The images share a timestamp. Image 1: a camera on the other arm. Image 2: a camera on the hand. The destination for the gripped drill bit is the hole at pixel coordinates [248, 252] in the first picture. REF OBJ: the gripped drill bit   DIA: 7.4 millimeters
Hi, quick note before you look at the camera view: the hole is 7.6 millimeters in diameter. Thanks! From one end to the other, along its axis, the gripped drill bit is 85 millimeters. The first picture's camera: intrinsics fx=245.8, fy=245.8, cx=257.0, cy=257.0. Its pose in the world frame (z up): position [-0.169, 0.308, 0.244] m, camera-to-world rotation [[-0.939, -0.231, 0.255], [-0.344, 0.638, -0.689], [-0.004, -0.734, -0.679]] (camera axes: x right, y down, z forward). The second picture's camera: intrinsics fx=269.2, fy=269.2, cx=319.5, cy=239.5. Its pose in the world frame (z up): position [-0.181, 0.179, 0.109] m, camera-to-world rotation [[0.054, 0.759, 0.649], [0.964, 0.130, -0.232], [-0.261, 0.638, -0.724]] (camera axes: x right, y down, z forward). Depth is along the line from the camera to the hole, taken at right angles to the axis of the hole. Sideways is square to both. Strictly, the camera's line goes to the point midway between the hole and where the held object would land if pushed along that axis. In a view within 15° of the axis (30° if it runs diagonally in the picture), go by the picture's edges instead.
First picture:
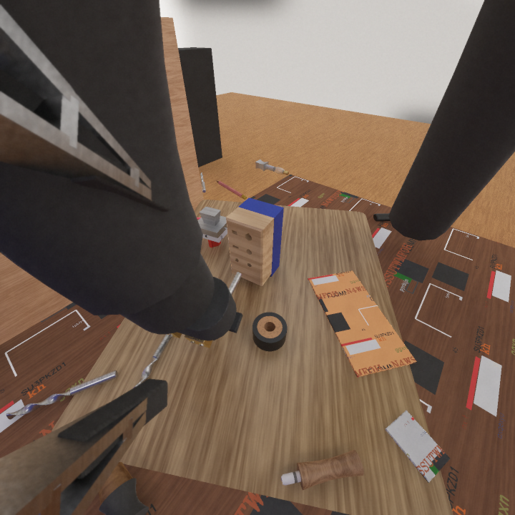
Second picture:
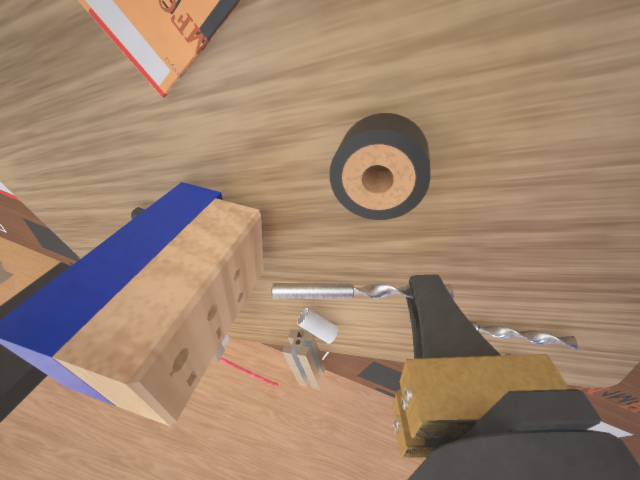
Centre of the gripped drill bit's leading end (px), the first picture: (239, 273)
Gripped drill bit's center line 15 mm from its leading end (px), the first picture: (233, 284)
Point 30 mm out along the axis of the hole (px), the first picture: (234, 268)
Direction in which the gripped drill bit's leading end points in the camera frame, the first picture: [0.39, -0.80, 0.46]
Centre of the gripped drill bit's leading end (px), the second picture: (272, 290)
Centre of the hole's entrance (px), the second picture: (212, 311)
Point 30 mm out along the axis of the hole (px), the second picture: (279, 333)
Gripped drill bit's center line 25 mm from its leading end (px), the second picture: (325, 291)
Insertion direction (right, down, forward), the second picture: [-0.96, -0.26, 0.12]
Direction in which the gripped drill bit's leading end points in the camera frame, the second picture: [-1.00, 0.00, -0.02]
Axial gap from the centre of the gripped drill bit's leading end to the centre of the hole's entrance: 18.5 mm
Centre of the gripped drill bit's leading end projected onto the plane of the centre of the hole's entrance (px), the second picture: (235, 280)
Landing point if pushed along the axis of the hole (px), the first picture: (247, 263)
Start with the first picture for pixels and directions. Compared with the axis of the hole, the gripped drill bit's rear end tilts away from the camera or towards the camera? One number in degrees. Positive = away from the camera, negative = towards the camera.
11
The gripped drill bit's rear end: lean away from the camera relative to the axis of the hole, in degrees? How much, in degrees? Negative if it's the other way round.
11
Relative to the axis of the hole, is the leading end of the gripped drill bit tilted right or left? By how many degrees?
Left, 13 degrees
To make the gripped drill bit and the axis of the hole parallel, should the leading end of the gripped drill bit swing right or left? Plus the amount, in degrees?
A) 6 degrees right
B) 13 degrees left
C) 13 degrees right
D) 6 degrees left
C
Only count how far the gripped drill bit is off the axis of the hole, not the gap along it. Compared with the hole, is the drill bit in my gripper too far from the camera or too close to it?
It's too far from the camera.
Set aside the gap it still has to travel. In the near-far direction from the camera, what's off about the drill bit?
It's too far from the camera.
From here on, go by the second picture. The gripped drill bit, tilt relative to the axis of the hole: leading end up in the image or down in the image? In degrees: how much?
Down, 16 degrees
